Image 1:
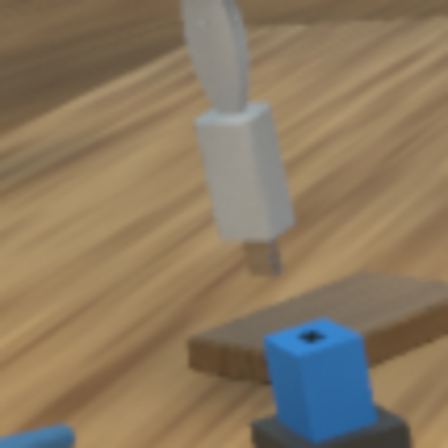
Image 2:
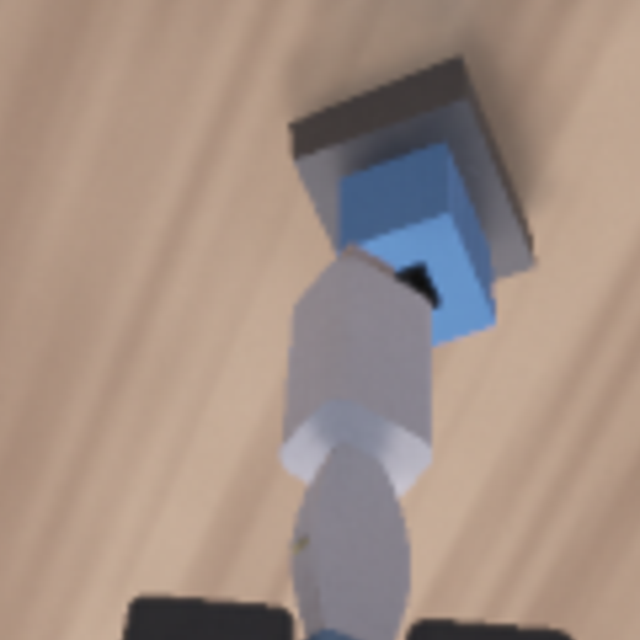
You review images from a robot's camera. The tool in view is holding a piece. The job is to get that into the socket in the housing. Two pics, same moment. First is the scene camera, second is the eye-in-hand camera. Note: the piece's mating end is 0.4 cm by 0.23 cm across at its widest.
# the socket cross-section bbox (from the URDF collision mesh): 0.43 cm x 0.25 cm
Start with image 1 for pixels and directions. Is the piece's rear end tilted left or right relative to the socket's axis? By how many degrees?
1° left
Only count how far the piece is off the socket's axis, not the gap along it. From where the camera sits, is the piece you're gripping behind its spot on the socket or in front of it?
Behind
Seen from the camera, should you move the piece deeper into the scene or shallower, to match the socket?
Shallower
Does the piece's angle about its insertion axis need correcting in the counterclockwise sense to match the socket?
No.
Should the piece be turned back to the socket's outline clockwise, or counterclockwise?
clockwise
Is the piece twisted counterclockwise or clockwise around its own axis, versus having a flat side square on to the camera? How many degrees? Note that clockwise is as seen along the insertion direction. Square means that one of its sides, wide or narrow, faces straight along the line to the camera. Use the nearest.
Hard to tell from this view: probably between 87° clockwise and 25° clockwise. I'd look again from closer, or from another side.
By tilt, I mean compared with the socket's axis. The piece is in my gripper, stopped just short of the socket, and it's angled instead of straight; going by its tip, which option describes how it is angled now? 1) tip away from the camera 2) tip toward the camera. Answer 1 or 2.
1
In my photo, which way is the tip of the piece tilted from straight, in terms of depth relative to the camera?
Away from the camera
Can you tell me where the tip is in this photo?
[266, 273]
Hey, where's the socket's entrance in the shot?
[311, 336]
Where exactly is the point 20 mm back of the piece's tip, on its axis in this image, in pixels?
[235, 127]
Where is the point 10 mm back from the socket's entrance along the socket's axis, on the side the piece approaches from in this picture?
[297, 261]
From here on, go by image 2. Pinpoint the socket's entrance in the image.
[418, 288]
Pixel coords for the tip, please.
[364, 264]
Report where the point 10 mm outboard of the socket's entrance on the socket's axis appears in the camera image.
[420, 359]
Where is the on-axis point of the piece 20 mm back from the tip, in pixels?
[356, 438]
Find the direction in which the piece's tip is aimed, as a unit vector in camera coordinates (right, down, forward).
[0.06, -0.66, 0.75]
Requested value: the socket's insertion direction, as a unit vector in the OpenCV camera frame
[0.04, -0.60, 0.80]
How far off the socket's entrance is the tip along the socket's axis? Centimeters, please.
0.73 cm
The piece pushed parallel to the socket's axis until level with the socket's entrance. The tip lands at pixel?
[364, 214]
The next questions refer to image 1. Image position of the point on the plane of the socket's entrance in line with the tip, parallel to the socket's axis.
[276, 327]
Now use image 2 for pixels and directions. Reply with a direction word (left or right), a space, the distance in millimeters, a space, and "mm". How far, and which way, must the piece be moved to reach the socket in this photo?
right 4.0 mm
